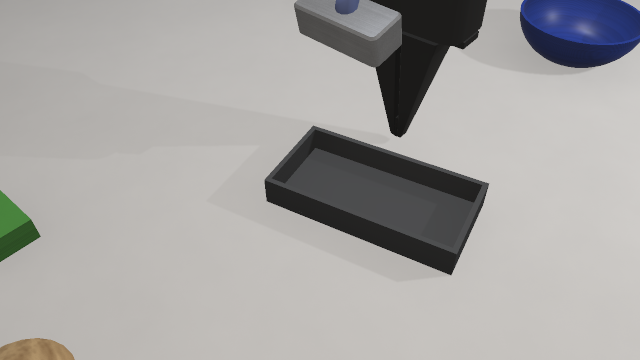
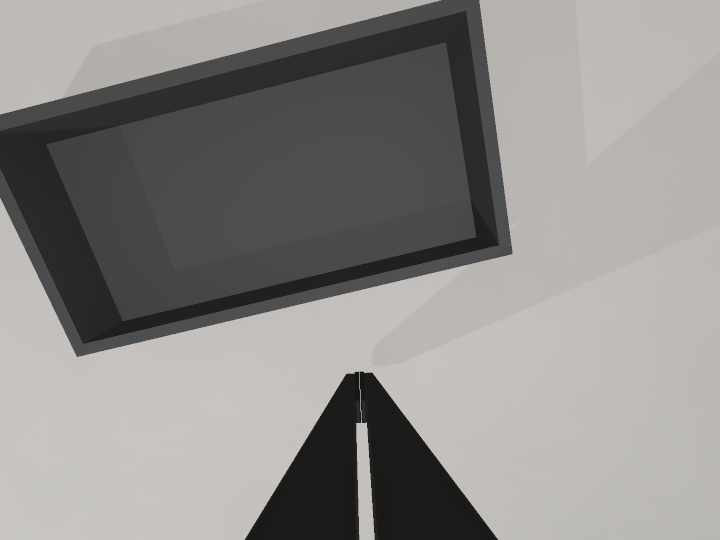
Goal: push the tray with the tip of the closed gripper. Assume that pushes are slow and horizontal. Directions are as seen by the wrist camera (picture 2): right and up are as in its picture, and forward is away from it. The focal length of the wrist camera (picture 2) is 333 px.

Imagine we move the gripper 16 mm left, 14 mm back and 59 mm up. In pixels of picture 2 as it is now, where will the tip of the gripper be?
[315, 232]

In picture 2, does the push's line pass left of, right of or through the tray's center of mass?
Right of it

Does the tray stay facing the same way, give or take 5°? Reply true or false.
false
